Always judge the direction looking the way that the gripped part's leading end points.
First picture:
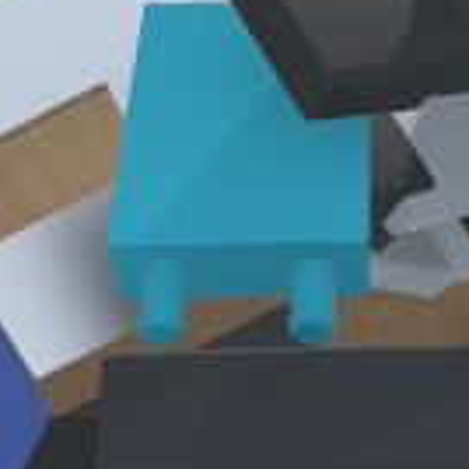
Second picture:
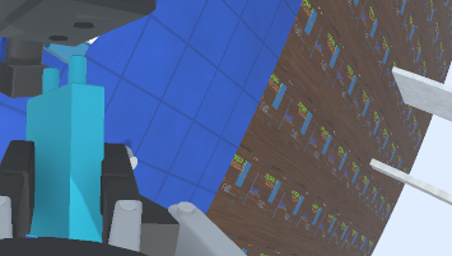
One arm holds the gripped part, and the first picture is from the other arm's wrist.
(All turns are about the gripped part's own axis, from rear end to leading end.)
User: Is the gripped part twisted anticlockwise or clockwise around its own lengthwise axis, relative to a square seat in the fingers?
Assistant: Clockwise
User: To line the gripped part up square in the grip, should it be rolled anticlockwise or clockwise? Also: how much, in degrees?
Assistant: Anticlockwise, 29°
